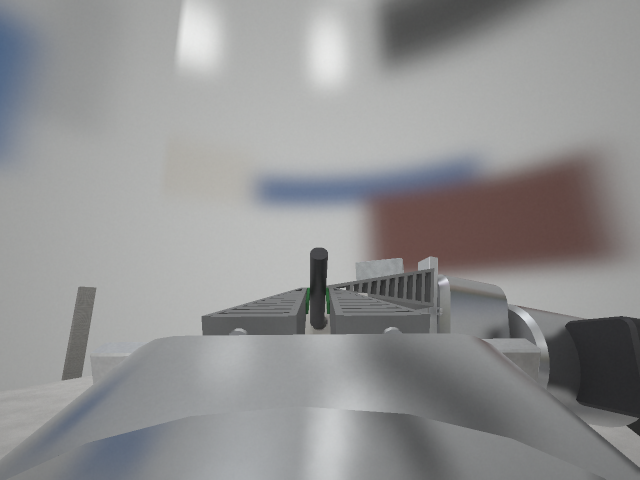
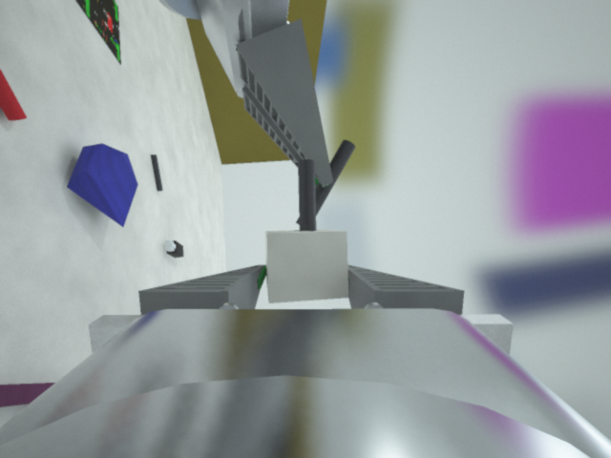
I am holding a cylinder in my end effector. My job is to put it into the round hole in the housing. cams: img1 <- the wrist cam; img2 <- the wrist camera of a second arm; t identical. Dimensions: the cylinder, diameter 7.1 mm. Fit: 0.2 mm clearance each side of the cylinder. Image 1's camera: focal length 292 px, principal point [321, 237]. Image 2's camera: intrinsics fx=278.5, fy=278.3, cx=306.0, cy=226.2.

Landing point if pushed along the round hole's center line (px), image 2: [302, 230]
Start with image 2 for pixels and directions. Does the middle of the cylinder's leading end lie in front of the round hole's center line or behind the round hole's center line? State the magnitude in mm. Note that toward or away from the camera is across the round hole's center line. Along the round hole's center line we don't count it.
Behind, 1.3 mm
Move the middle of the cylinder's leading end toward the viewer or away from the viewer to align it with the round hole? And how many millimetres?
Toward, 1.3 mm
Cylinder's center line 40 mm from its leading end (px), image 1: [318, 264]
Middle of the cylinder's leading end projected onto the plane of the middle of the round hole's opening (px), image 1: [317, 321]
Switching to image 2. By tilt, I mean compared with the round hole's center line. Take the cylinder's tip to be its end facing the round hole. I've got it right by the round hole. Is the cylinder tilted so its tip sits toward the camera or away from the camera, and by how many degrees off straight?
Tip toward the camera, 4°
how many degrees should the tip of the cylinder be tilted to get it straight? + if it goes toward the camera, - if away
-4°
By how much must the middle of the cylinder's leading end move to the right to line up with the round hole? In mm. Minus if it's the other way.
0.2
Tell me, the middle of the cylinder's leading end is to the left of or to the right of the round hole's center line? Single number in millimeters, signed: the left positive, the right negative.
0.2
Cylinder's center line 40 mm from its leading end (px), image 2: [342, 155]
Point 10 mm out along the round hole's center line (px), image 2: [301, 209]
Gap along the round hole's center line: 2.0 mm
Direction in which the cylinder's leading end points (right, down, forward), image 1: [-0.03, 0.77, 0.64]
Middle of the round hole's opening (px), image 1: [319, 321]
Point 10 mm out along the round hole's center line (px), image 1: [319, 320]
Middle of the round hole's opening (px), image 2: [302, 230]
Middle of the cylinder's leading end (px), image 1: [317, 321]
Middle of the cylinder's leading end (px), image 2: [302, 226]
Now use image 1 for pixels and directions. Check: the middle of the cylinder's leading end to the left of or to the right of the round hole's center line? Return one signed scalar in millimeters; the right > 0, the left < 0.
-1.3
